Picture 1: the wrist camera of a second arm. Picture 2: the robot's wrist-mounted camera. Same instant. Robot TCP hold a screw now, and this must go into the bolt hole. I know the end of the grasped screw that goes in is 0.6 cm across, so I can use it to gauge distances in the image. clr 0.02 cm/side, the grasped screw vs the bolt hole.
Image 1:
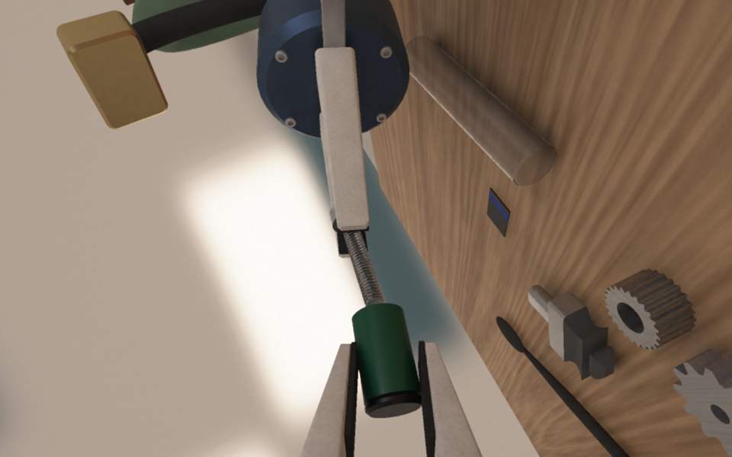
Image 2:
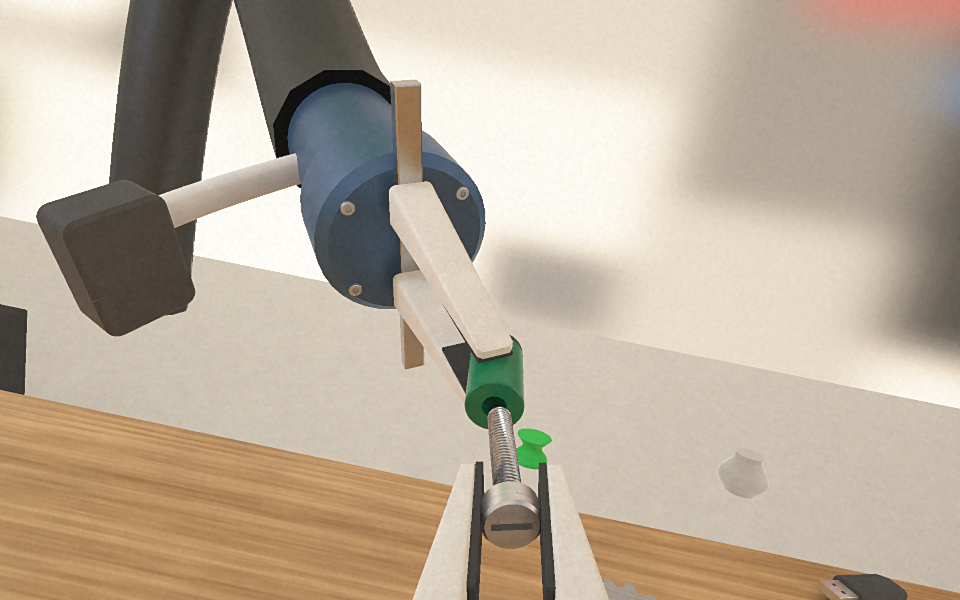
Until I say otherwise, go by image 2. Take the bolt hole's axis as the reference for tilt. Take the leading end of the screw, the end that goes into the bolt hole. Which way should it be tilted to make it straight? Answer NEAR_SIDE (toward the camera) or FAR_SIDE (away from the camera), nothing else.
NEAR_SIDE

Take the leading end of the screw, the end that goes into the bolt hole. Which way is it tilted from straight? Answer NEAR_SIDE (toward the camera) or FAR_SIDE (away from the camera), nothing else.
FAR_SIDE

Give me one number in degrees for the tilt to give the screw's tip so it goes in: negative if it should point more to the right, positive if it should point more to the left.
-4.4°

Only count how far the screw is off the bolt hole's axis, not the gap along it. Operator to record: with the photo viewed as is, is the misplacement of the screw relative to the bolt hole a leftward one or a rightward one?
Rightward
